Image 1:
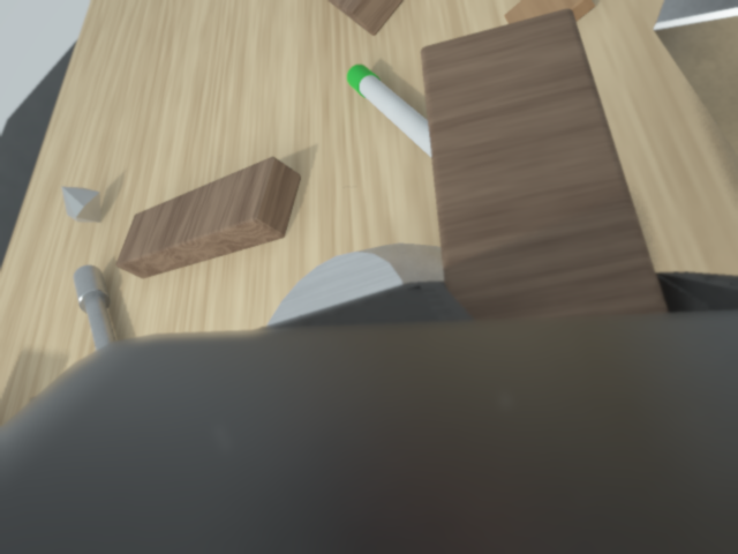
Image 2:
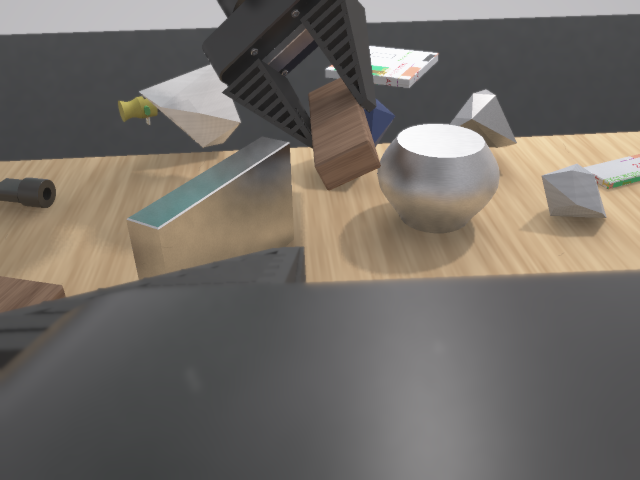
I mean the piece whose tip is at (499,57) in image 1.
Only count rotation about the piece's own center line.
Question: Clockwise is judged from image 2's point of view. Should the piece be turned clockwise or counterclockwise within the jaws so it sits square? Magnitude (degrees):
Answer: counterclockwise, 15°
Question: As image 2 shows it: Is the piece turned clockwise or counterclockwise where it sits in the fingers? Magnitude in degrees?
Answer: clockwise, 15°
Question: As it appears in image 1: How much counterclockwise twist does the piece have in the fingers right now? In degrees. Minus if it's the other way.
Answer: 15
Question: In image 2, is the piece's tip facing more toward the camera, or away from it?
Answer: toward
